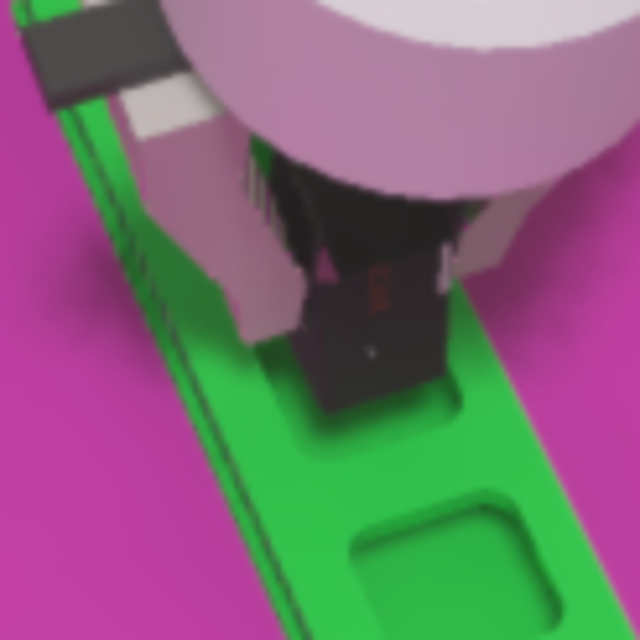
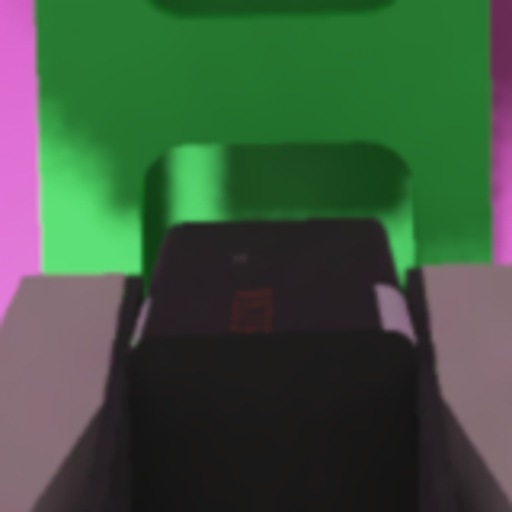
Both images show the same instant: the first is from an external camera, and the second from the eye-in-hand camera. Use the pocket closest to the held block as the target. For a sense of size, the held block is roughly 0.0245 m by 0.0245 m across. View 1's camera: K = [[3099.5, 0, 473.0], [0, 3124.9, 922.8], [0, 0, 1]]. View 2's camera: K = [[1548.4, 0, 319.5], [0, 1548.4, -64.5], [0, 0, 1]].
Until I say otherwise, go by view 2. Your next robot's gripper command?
It's lined up and straight, so push it straight in.
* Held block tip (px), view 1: (362, 343)
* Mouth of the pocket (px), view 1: (358, 374)
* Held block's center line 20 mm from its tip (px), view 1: (362, 273)
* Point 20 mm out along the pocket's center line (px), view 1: (358, 307)
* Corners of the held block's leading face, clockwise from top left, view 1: (274, 310), (400, 270), (451, 375), (323, 417)
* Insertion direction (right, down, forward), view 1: [-0.03, 0.44, 0.90]
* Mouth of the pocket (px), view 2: (279, 279)
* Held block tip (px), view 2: (278, 329)
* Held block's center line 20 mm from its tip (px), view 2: (276, 396)
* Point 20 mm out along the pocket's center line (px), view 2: (277, 334)
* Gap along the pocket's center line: 12.2 mm
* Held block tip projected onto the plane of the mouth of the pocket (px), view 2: (279, 296)
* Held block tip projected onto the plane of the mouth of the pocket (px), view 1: (362, 383)
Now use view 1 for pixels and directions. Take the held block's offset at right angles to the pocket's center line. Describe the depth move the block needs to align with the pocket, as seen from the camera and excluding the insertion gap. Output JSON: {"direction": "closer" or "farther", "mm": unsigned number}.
{"direction": "farther", "mm": 1.9}
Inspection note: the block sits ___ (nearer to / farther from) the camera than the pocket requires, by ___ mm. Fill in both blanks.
Nearer to, 1.9 mm
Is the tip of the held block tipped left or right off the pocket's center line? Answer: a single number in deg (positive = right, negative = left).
0
